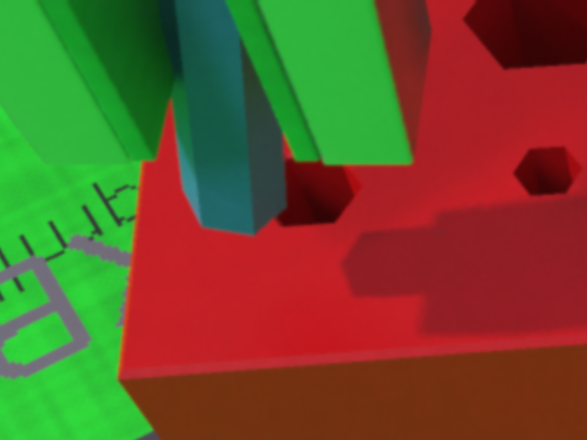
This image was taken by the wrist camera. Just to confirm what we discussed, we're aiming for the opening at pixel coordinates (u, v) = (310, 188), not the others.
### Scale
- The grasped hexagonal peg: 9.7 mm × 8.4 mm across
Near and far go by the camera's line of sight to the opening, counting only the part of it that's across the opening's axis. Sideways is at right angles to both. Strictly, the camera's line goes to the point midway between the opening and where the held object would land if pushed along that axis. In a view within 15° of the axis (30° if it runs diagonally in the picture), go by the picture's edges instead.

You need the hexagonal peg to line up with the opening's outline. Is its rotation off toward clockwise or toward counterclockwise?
It's off toward clockwise.
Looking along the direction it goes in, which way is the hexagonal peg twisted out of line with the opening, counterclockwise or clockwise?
It's twisted 5.3° clockwise out of line.
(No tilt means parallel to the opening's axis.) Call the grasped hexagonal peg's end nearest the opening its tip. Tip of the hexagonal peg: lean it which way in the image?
Right
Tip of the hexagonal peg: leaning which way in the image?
Left
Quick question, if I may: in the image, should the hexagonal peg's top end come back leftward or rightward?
It should come back 14.2° leftward.
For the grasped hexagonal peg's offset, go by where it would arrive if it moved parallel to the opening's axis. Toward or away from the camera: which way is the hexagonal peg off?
Toward the camera
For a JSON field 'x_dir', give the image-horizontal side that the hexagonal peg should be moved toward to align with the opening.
right
